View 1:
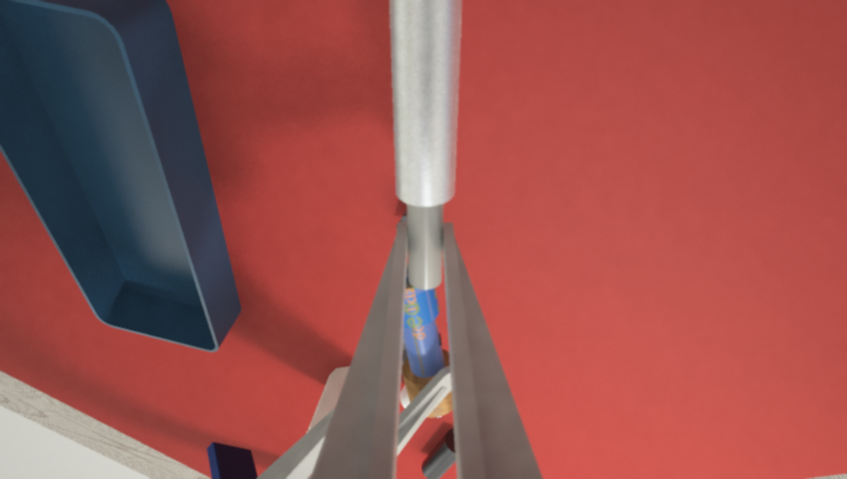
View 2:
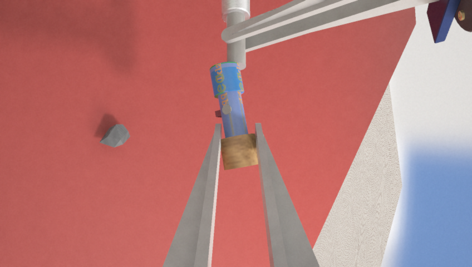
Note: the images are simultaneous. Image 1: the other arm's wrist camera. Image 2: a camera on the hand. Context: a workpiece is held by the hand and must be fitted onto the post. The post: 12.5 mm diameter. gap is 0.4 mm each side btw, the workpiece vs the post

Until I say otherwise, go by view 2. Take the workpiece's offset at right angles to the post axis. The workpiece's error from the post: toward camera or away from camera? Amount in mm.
Toward camera, 3.4 mm.

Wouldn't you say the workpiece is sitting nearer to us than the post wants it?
Yes

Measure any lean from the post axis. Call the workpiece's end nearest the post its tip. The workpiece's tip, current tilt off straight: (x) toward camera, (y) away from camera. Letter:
x

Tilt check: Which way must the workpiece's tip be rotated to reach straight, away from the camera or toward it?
The tip must be rotated 6° away from the camera.

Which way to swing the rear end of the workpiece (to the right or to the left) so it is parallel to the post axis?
left

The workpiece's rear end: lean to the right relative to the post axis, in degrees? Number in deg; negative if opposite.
10

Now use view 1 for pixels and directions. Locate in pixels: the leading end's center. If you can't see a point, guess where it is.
[407, 274]

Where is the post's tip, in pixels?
[425, 279]

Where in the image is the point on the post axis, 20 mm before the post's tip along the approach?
[425, 319]

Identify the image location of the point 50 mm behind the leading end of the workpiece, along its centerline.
[429, 373]

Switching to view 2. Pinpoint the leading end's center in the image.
[224, 67]

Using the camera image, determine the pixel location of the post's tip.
[236, 66]

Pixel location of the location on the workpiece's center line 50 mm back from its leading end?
[238, 144]

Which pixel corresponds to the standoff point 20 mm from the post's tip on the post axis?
[236, 95]

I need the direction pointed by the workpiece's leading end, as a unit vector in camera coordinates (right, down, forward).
[-0.18, -0.98, 0.10]

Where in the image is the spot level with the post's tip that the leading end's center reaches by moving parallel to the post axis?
[224, 64]

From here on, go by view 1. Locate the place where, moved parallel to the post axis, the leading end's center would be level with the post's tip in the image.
[407, 270]

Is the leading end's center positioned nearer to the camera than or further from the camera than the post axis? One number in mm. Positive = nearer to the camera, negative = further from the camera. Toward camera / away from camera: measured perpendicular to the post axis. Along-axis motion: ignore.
-5.3

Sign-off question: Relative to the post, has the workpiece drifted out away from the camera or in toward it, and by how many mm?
Out away from the camera, 5.3 mm
